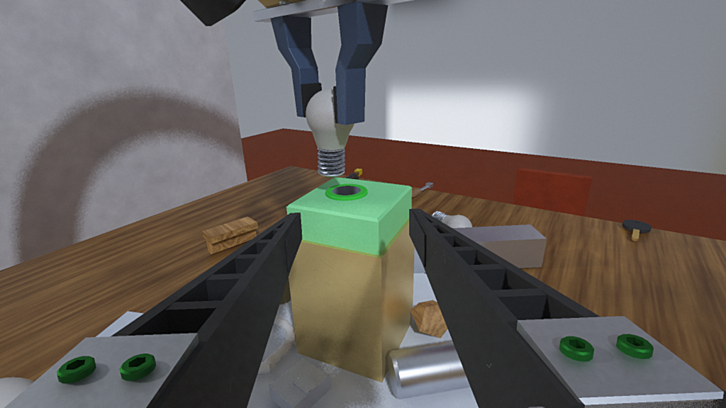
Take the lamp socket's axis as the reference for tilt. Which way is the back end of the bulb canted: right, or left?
It's canted right.
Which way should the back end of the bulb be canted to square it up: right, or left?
It should be canted left.
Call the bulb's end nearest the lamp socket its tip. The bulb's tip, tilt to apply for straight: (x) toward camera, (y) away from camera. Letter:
x
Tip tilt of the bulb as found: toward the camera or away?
As found, the tip is tilted 4° away from the camera.
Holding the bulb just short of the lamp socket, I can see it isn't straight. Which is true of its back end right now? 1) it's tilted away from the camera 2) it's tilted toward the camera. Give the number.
2
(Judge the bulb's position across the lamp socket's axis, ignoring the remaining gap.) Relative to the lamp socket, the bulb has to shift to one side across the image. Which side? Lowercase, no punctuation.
right
